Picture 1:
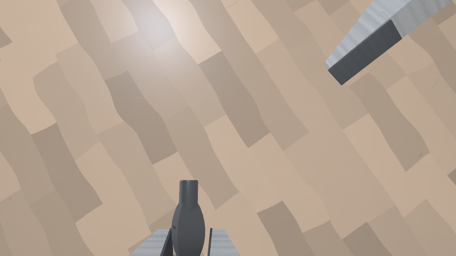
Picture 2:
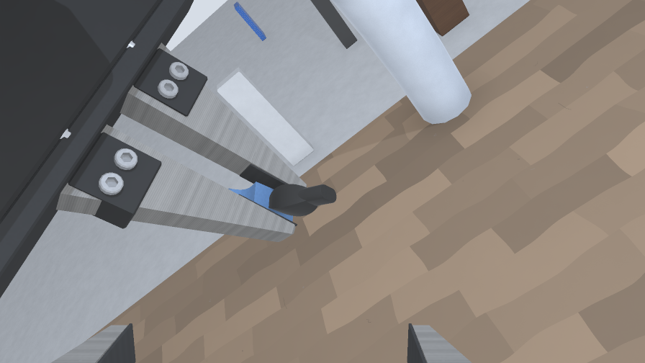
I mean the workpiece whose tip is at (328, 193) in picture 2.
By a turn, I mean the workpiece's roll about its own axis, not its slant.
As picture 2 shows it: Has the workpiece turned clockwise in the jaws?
No
